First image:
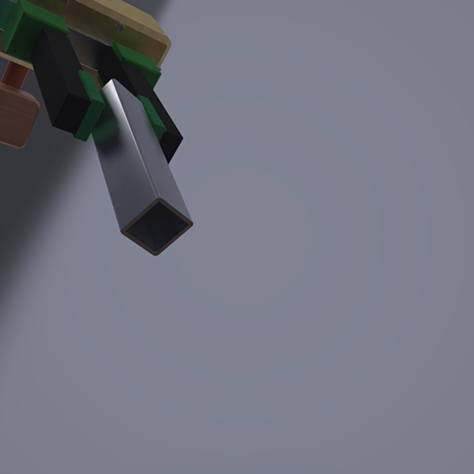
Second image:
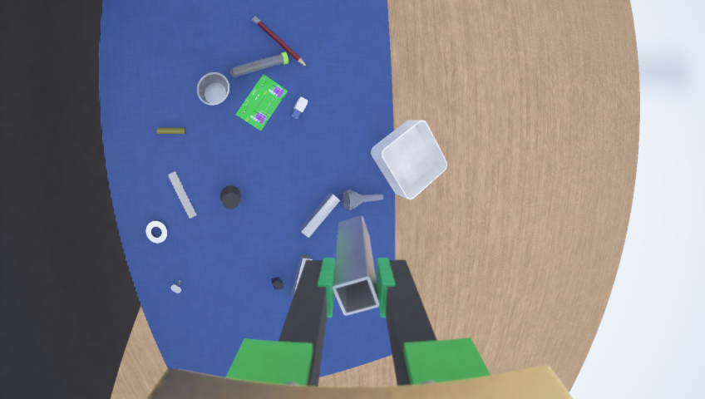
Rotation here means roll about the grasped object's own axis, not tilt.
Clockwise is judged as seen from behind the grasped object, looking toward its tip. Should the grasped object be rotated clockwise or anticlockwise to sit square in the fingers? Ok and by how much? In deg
18.3 degrees clockwise

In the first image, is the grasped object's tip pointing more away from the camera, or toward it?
Toward

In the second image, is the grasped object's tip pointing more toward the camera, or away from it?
Away

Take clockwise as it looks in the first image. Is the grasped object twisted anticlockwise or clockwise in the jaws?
Clockwise
